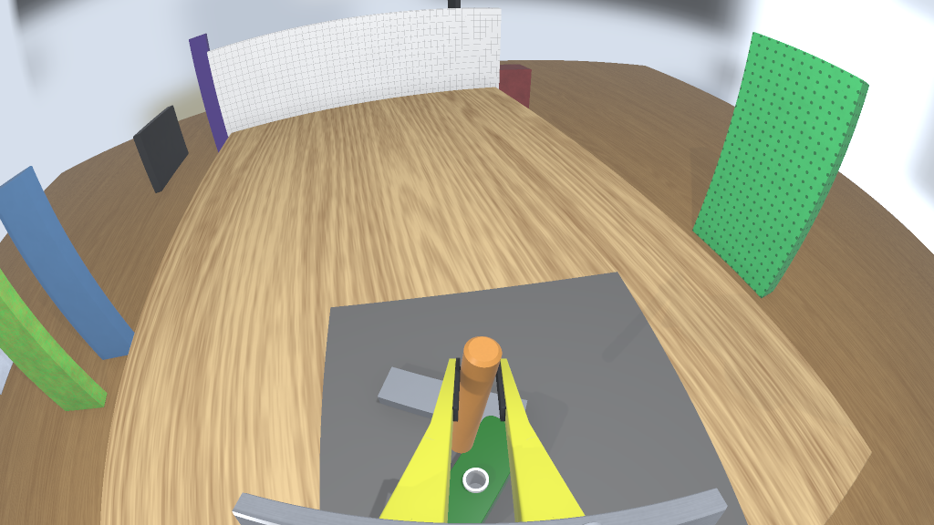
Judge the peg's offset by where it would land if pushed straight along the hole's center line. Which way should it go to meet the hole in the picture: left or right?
Right

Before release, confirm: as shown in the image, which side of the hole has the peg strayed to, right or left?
Left

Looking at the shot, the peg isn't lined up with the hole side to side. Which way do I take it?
Right

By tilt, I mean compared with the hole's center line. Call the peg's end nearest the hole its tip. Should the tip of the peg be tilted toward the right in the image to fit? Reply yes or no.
yes

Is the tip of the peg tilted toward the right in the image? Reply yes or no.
no

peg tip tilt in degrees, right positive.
-6

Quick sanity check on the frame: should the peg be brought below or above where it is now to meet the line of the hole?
Above

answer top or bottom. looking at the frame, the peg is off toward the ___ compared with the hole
bottom

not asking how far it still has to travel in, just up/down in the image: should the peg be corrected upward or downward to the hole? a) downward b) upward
b
